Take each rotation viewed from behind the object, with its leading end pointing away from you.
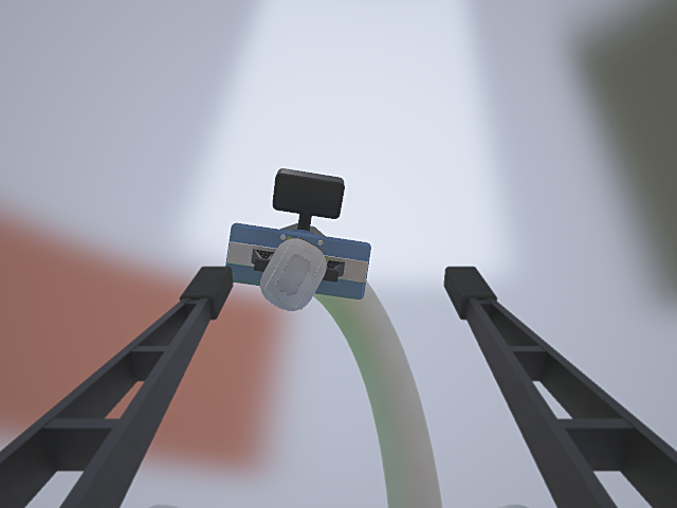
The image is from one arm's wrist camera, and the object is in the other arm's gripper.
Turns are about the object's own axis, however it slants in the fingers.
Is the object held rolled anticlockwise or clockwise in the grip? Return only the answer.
anticlockwise

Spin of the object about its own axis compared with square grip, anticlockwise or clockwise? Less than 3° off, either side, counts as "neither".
anticlockwise
